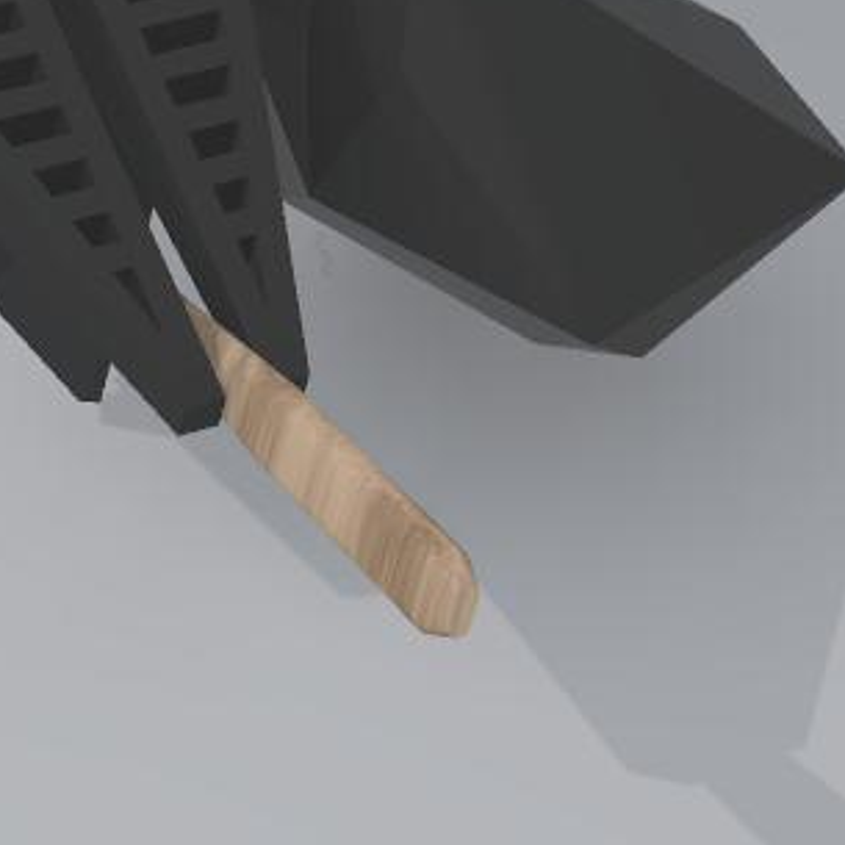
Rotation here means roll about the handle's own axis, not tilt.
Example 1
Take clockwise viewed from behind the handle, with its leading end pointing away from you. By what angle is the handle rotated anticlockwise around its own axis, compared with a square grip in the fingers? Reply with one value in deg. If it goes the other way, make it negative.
20

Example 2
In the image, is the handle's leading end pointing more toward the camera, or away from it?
Toward

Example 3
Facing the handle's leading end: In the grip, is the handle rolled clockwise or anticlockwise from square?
Clockwise

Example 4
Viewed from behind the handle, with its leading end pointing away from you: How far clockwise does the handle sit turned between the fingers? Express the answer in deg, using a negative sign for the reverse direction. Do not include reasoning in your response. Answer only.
-20
